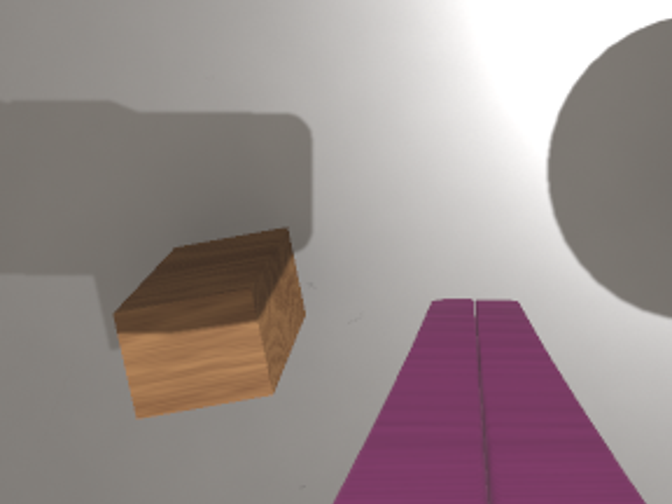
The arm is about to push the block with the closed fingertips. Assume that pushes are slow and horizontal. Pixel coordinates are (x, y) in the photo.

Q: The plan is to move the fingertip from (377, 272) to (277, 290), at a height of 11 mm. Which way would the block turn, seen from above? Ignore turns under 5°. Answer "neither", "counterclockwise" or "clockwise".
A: neither
